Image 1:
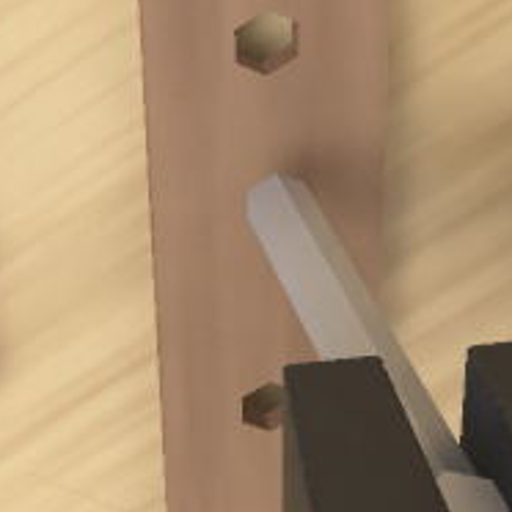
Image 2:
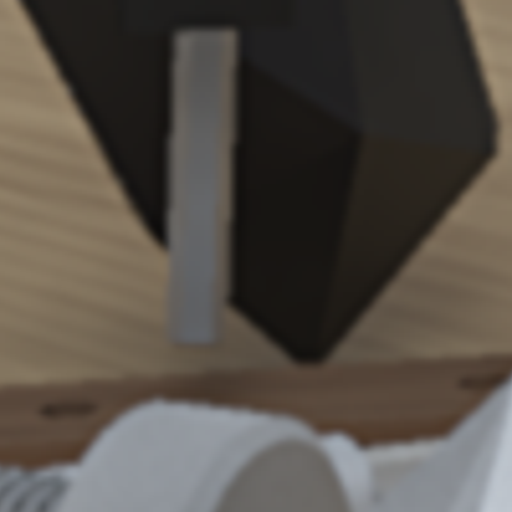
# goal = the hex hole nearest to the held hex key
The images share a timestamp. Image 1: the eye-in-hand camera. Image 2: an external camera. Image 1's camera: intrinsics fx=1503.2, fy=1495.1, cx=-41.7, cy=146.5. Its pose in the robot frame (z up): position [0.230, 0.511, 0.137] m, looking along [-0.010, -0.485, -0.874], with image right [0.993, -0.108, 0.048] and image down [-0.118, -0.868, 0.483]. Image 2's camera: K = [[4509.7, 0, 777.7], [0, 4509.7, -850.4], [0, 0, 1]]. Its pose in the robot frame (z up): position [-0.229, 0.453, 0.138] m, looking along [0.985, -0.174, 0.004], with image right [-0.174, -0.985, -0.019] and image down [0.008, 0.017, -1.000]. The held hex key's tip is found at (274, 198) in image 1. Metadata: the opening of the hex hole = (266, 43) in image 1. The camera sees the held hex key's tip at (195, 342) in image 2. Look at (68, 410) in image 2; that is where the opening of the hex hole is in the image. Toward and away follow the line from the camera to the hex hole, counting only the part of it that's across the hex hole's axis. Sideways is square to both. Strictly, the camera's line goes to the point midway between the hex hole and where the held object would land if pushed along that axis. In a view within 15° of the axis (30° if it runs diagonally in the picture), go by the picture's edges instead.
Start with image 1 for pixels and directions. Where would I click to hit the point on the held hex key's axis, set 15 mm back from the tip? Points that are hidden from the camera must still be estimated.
(326, 291)
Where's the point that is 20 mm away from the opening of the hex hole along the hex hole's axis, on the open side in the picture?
(320, 142)
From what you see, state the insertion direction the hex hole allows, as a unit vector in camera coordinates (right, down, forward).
[-0.05, -0.48, 0.87]
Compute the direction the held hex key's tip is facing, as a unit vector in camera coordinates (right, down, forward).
[-0.12, -0.52, 0.84]
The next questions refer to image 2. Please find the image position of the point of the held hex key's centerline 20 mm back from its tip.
(201, 153)
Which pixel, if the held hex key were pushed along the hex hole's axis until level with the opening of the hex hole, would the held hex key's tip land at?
(196, 403)
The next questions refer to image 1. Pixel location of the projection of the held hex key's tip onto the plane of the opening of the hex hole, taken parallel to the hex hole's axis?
(259, 165)
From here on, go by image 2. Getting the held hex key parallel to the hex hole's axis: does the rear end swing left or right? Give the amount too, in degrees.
Left, 3°
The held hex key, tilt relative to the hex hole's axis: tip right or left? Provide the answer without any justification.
Left
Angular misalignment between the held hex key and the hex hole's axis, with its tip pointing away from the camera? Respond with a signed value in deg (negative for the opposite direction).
-4
